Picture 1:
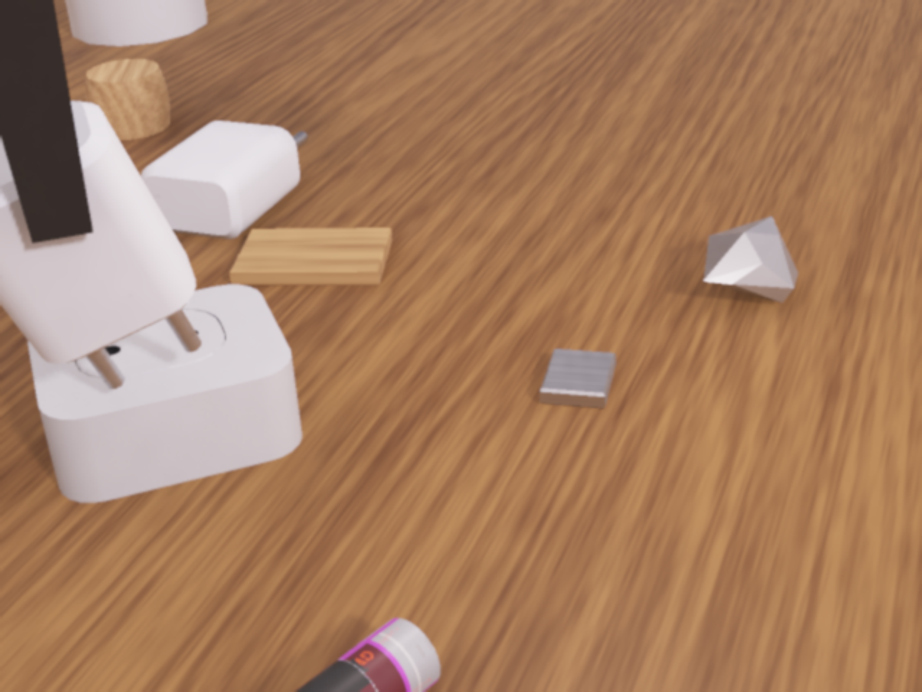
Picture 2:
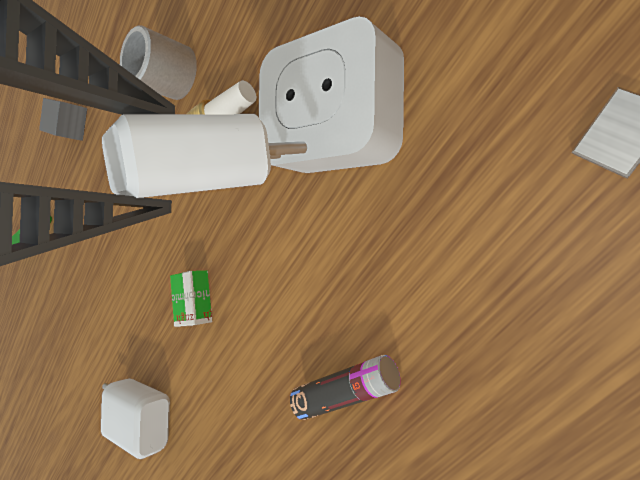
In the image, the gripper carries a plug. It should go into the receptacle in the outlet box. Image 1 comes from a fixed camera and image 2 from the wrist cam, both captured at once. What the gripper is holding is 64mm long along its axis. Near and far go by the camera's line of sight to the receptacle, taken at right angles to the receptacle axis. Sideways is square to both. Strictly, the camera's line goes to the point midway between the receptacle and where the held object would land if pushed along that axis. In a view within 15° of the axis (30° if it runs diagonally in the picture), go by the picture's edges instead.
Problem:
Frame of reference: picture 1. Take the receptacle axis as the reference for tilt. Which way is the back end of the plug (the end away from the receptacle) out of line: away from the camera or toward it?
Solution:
Toward it
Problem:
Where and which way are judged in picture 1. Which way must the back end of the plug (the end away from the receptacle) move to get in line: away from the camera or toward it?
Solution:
Away from the camera
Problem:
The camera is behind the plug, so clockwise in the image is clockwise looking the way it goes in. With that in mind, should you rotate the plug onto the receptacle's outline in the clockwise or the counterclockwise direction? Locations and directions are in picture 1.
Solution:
Rotate it in the counterclockwise direction.
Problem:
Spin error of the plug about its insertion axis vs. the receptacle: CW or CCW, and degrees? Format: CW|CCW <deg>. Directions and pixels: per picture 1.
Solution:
CW 1.7
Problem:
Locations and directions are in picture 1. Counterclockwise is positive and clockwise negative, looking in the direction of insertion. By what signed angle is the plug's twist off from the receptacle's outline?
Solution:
-1.7°
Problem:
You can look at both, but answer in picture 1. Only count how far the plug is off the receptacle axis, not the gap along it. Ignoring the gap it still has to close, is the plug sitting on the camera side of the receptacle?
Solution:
Yes
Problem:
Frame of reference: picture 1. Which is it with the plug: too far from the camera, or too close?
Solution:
Too close to the camera, 25.8 mm.
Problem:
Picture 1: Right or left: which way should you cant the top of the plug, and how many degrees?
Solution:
Right, 17.0 degrees
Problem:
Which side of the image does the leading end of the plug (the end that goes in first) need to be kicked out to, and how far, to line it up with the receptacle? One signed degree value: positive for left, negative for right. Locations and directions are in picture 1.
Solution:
17.0°
